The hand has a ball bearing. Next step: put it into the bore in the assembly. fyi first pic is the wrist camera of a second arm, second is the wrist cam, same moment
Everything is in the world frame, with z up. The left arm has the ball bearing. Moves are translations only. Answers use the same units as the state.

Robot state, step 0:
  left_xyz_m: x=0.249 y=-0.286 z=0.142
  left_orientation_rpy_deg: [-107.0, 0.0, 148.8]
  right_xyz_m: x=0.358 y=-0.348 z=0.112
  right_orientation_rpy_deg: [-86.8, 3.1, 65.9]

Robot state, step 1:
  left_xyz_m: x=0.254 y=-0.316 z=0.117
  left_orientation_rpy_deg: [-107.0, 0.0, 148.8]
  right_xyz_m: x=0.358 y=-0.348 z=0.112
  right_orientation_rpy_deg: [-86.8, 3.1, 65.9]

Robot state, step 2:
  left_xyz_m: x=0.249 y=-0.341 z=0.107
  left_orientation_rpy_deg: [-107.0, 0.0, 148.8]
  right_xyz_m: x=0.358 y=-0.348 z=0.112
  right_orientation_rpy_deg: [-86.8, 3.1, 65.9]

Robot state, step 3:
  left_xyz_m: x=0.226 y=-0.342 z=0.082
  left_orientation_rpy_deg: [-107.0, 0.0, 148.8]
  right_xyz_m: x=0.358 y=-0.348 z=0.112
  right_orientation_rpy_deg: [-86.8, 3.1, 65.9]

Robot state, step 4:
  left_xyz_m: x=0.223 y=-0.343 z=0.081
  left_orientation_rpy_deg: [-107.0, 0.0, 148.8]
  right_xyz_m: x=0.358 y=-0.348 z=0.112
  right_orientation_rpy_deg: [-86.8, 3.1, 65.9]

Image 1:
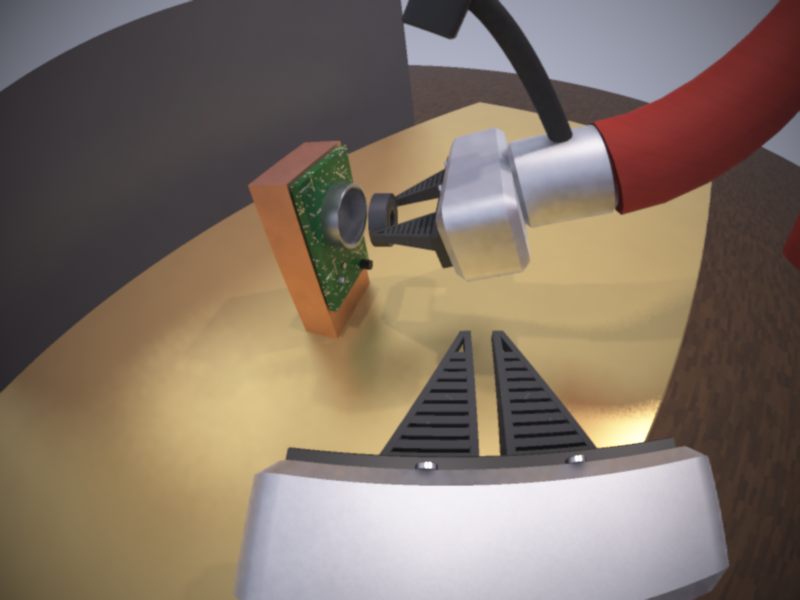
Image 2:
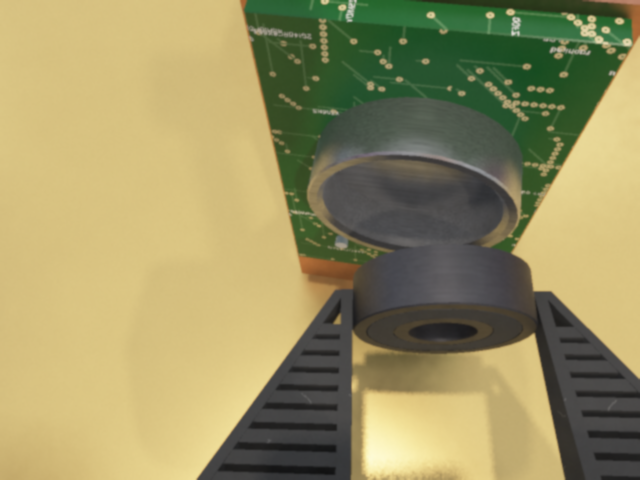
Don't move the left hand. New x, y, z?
x=0.223 y=-0.343 z=0.081
